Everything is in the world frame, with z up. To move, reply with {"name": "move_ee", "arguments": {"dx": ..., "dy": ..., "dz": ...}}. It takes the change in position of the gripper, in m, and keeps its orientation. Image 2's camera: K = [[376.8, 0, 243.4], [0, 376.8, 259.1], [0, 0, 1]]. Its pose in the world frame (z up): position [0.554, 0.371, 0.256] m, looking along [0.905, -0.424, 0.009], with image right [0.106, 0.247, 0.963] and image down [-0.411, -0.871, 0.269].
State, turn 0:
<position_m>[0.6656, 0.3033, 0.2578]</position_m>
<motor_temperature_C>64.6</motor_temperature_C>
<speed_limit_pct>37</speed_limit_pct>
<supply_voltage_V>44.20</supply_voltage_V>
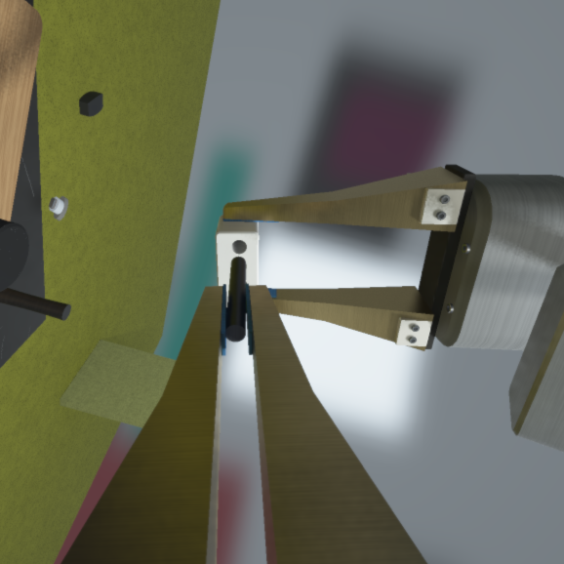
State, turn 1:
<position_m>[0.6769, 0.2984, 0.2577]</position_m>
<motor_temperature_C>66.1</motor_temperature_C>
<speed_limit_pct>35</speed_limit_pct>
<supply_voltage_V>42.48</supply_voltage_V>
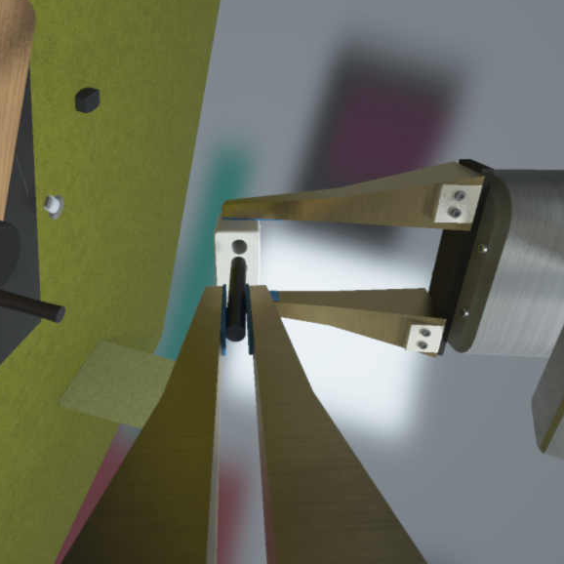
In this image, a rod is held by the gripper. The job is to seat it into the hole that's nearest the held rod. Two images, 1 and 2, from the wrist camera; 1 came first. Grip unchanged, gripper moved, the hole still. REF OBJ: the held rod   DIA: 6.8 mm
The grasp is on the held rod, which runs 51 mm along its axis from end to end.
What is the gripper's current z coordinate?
0.2577 m
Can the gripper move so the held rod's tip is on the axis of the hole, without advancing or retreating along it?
{"name": "move_ee", "arguments": {"dx": 0.0000, "dy": 0.0015, "dz": -0.0005}}
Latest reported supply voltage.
42.48 V
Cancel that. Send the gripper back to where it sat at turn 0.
{"name": "move_ee", "arguments": {"dx": -0.0113, "dy": 0.0049, "dz": 0.0001}}
